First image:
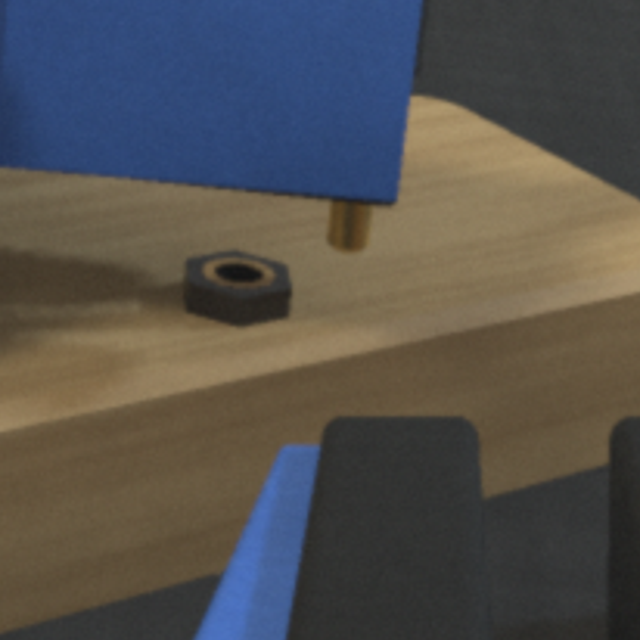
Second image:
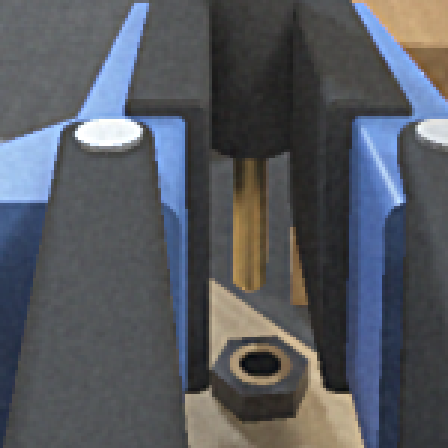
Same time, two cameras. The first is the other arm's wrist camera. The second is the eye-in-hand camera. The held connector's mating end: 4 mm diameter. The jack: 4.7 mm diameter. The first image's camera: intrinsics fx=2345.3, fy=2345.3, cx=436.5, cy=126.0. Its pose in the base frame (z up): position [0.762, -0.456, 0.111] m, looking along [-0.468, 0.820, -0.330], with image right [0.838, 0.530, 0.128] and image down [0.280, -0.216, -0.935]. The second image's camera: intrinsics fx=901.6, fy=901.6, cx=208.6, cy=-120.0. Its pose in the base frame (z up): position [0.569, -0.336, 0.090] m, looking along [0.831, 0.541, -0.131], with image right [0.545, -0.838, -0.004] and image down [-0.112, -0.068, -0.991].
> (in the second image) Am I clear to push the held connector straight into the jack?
No. Shift the held connector 1.2 mm right and 9.6 mm to the near side. Then slide it straight in.
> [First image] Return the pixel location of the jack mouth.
(238, 273)
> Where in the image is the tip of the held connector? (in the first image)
(347, 247)
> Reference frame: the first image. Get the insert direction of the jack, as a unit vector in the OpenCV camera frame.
[-0.13, 0.94, 0.33]
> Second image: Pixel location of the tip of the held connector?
(249, 284)
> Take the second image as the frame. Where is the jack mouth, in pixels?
(260, 364)
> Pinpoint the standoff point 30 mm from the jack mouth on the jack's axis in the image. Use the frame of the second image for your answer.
(261, 102)
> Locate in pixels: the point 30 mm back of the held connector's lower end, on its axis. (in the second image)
(251, 43)
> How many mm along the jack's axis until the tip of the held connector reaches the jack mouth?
3.5 mm
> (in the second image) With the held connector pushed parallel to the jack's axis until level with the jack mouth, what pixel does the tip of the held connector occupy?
(249, 311)
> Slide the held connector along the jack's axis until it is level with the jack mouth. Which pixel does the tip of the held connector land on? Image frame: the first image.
(342, 281)
